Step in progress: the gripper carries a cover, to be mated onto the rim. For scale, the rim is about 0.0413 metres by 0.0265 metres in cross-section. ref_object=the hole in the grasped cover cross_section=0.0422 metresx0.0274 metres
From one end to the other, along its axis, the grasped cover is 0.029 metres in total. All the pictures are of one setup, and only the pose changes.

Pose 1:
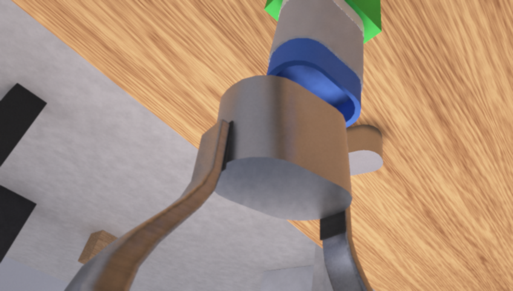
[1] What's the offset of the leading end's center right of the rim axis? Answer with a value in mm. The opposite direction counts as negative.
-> -10
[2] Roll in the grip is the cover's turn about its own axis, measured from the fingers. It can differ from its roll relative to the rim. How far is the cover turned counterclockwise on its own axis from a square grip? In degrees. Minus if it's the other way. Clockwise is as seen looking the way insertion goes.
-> 0

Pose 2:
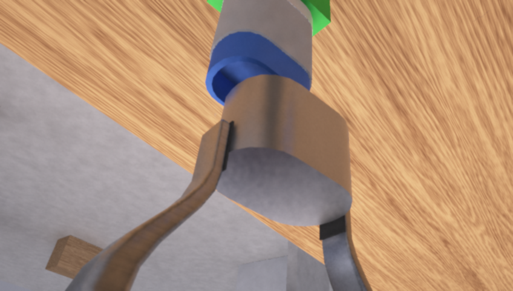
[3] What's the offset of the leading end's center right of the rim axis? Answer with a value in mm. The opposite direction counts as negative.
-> 11
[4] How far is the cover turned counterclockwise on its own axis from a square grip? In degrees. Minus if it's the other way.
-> 0

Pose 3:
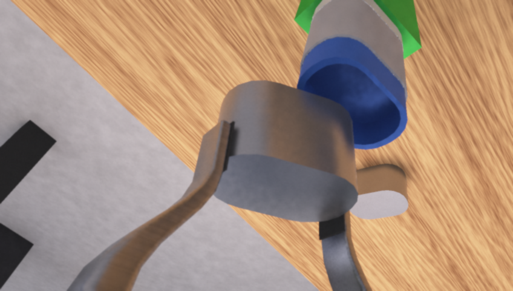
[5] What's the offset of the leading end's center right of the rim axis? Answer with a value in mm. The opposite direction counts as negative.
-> -21
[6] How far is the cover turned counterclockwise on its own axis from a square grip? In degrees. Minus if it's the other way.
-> 21

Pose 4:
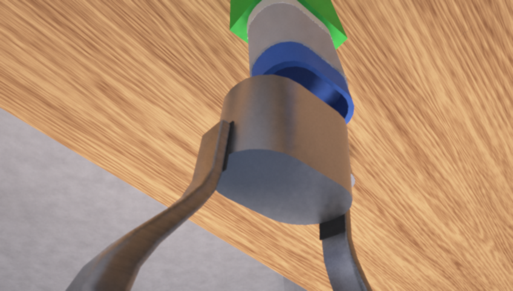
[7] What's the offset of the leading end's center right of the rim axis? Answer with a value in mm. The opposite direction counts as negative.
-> -8
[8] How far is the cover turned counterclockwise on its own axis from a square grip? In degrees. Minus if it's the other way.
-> 0

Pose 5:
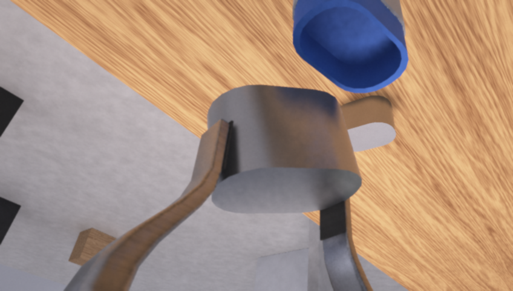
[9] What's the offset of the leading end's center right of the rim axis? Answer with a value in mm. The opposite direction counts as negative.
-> -25
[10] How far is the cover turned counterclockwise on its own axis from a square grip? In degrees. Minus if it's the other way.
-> 25

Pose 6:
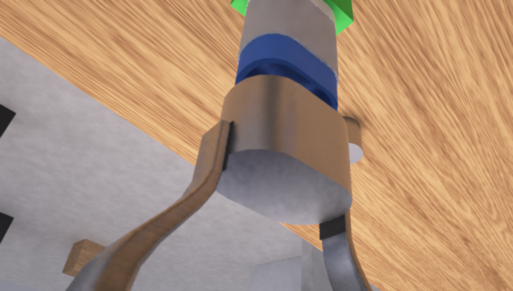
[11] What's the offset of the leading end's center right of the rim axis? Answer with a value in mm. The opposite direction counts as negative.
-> 0
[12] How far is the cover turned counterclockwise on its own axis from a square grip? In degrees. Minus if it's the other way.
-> 0

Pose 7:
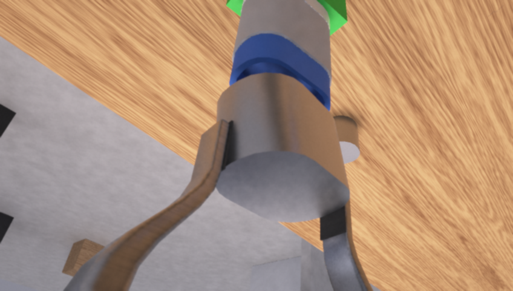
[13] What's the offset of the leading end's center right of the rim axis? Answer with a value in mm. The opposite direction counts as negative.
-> 0
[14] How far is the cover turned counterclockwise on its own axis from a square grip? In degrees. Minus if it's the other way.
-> -12

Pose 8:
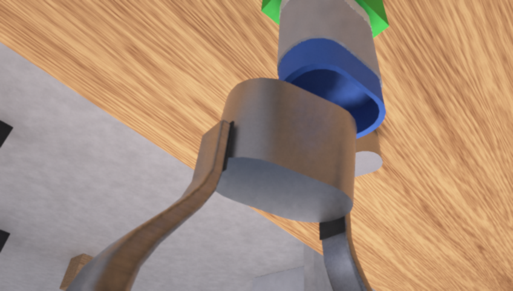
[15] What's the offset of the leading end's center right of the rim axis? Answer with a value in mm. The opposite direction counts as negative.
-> -15
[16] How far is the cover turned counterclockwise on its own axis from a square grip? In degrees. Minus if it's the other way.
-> 15
